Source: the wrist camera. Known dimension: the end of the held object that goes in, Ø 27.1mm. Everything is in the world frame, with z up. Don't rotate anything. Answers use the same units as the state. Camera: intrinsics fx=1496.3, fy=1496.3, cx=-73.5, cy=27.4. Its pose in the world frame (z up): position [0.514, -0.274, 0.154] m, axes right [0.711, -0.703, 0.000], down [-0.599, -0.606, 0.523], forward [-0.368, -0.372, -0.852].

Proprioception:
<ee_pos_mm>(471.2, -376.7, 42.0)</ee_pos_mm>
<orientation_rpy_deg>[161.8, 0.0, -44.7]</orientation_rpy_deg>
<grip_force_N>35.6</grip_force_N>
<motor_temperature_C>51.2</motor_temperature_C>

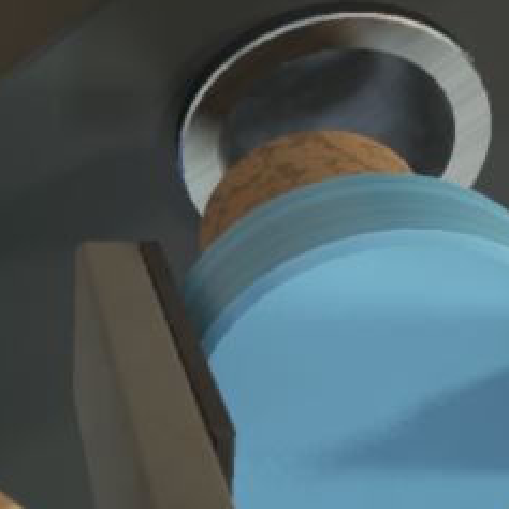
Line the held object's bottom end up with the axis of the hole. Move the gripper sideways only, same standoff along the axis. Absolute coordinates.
(475.6, -380.5, 42.0)
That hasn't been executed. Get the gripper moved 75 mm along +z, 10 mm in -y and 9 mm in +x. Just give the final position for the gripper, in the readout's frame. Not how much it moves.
(480.2, -386.7, 117.0)
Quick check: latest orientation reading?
[161.8, 0.0, -44.7]
